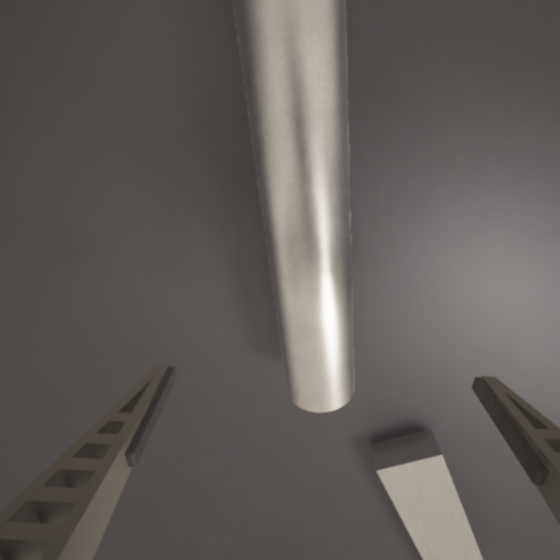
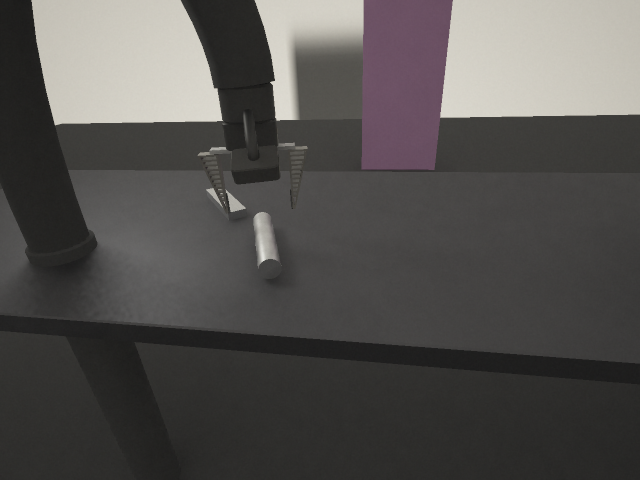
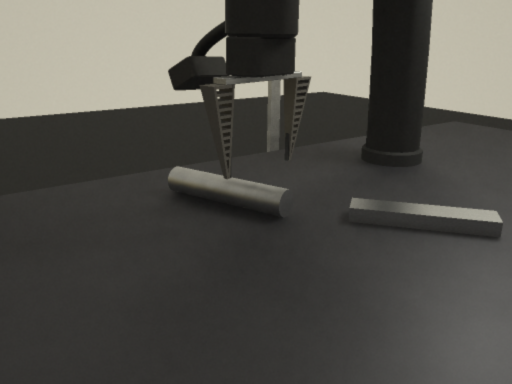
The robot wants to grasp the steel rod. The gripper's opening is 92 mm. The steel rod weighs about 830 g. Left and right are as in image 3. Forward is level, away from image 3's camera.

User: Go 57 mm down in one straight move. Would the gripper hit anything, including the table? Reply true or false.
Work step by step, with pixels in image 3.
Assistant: Path of the gripper's tip: (259, 168) to (259, 219)
Height above the table: 47 mm to -11 mm
After 47 mm, a finger hits the table at (286, 200).
Answer: true
